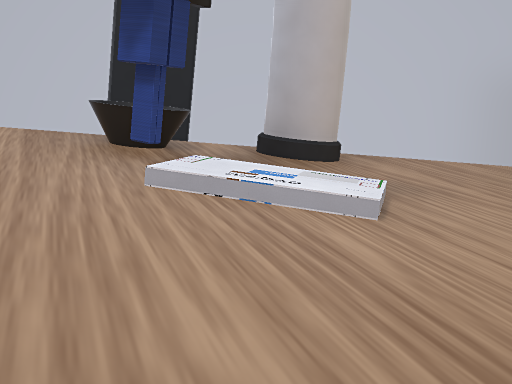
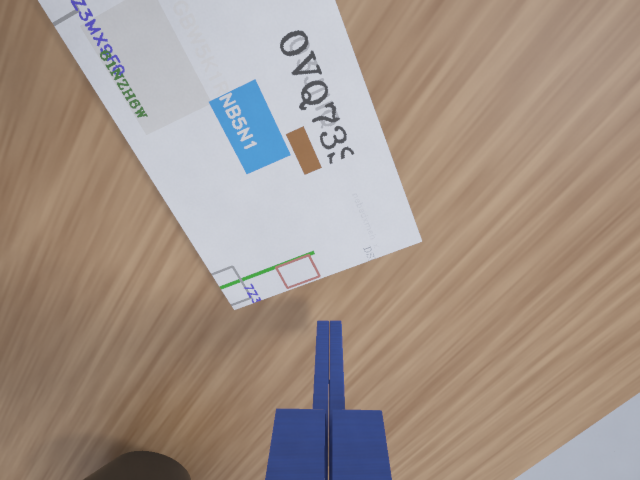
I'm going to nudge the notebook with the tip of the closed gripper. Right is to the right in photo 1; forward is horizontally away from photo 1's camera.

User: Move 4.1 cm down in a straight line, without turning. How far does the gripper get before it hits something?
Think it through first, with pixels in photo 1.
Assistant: Path of the gripper's tip: (145, 142) to (140, 199)
Height above the table: 2.1 cm to -2.0 cm
After 2.2 cm, a finger hits the table at (150, 174).
Answer: About 2.2 cm
